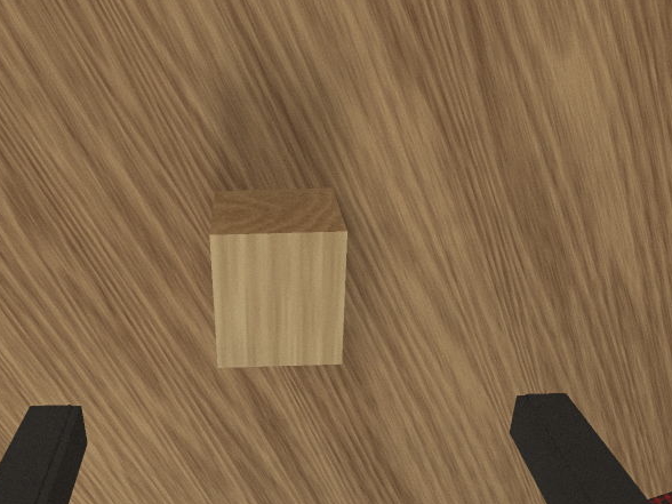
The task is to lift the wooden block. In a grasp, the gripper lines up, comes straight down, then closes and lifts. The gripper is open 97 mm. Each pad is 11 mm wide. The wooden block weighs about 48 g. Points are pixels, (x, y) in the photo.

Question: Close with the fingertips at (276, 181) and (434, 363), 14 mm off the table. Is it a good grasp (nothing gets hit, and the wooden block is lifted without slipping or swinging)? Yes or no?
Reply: No
